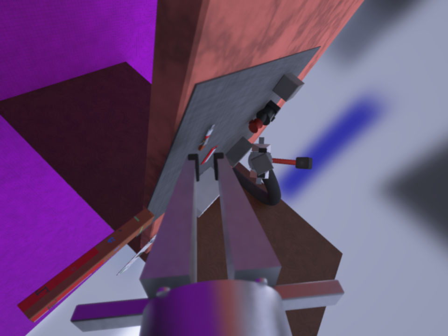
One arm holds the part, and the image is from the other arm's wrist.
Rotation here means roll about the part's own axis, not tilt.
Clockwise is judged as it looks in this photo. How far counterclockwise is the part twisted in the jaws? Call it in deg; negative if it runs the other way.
29.8
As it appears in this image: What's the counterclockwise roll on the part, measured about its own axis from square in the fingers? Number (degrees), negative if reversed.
29.8
